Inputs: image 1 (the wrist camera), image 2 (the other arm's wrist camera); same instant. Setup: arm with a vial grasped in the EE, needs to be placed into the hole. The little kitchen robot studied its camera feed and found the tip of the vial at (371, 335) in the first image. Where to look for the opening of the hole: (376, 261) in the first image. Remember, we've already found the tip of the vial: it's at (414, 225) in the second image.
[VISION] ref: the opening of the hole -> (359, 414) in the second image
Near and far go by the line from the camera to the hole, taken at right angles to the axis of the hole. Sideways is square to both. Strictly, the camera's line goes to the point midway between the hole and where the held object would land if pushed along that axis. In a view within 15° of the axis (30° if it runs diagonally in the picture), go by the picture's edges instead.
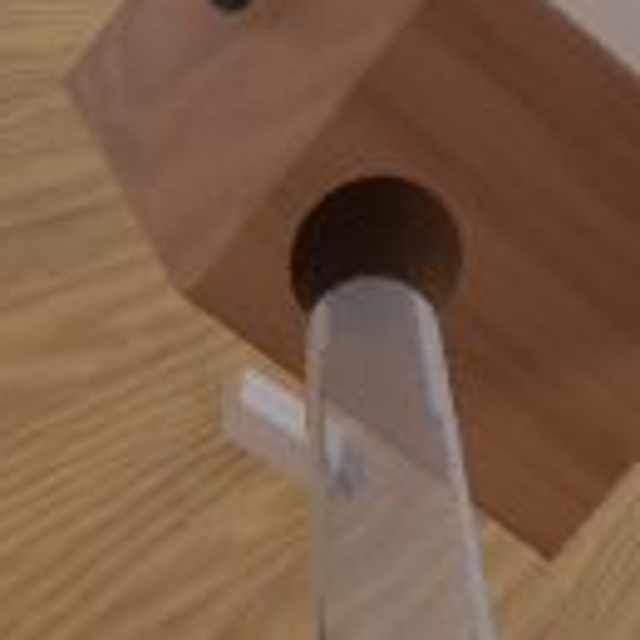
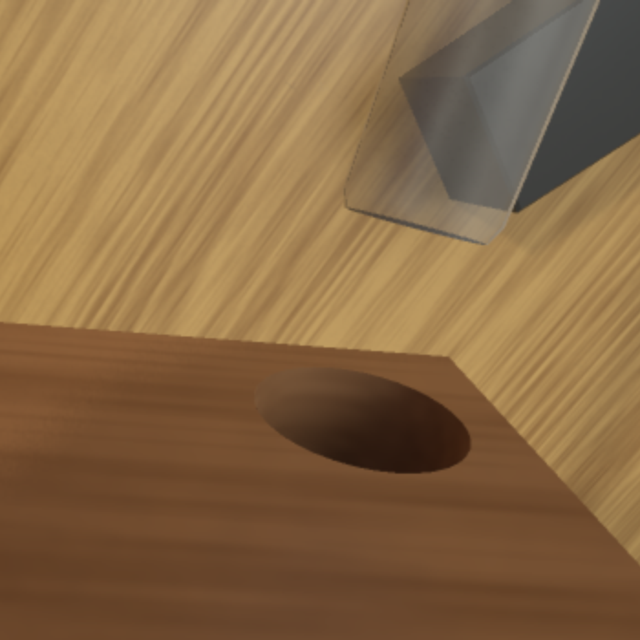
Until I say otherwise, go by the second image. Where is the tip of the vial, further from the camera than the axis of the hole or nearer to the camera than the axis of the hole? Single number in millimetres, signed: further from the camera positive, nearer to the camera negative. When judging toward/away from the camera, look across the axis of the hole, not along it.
+3
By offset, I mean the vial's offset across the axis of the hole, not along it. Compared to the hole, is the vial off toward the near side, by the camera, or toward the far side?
Toward the far side, 3 mm.
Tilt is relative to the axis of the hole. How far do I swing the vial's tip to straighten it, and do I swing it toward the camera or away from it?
11.8°, away from the camera
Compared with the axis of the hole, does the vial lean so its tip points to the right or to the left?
Left
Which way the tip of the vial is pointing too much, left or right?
It points too much to the left.
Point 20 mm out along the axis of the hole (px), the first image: (458, 358)
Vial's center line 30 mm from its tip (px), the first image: (391, 541)
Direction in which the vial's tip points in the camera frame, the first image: [0.03, -0.35, 0.93]
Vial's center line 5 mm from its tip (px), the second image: (449, 132)
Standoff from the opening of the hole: 10 mm
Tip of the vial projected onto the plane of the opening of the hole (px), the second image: (363, 391)
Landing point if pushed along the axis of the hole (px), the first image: (334, 286)
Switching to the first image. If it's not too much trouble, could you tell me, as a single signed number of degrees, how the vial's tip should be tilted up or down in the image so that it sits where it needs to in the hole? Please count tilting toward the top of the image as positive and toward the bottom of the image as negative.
-1.8°
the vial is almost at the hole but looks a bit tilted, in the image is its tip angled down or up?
its tip is angled up.
